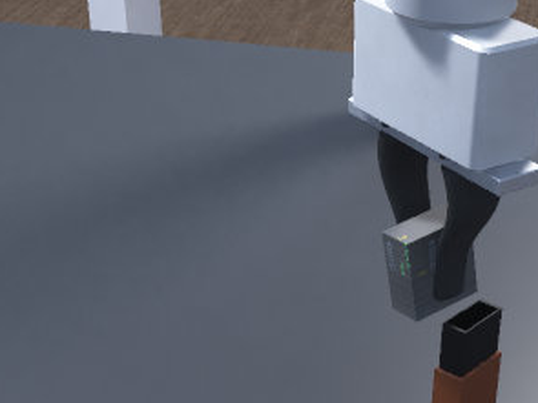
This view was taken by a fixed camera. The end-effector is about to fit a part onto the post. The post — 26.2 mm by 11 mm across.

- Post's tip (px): (472, 315)
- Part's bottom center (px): (435, 300)
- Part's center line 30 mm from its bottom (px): (427, 233)
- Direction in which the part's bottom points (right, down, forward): [0.13, 0.81, 0.58]
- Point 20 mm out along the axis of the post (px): (476, 271)
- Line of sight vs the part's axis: 60 degrees
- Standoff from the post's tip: 3.4 mm
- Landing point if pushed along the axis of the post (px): (434, 307)

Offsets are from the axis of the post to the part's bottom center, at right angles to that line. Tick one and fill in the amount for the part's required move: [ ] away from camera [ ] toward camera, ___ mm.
Toward camera, 3.7 mm

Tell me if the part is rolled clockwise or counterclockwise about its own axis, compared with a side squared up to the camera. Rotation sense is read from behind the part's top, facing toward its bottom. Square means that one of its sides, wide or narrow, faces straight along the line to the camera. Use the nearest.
Counterclockwise

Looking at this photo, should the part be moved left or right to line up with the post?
It should be moved right.

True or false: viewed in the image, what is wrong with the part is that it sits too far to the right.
False

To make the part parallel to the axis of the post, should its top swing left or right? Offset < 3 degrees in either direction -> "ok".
Right

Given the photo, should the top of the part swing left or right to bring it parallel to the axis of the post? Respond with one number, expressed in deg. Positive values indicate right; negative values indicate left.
+10

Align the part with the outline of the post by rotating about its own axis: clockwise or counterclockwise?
Counterclockwise

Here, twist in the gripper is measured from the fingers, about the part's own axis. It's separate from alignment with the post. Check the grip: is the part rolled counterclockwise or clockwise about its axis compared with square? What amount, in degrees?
0 degrees
